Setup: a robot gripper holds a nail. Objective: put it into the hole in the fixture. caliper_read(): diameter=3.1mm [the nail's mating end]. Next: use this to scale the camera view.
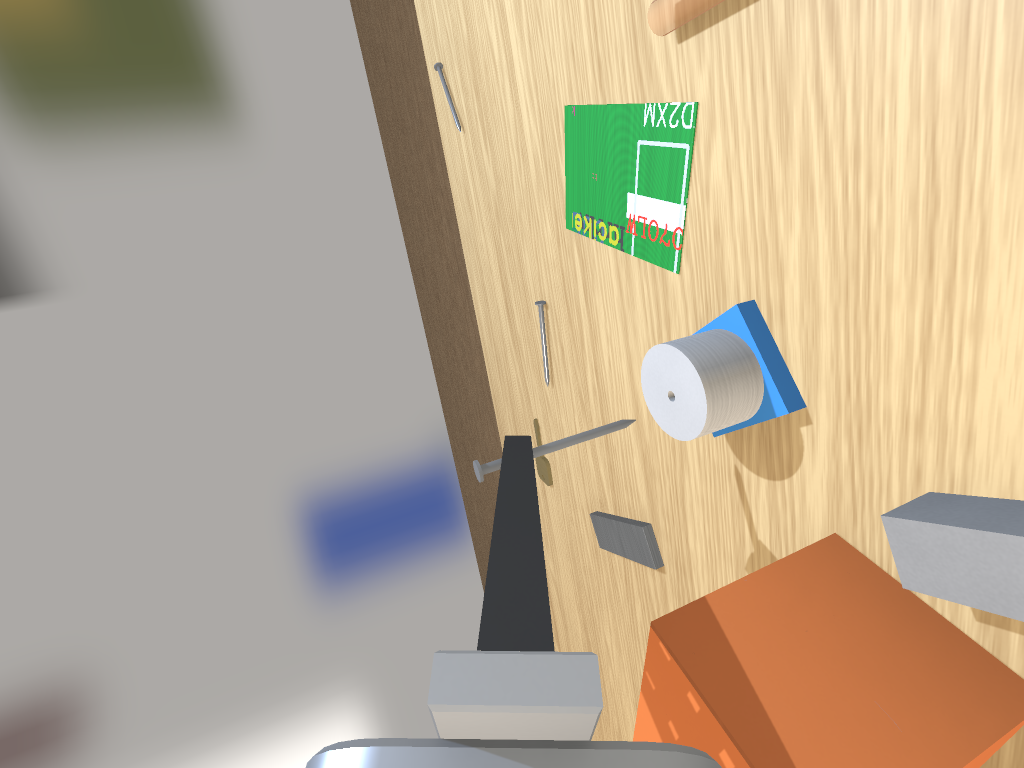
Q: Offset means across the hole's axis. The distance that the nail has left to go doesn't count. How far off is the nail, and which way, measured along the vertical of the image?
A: 3.7 mm toward the bottom
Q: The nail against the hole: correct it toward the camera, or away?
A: toward the camera
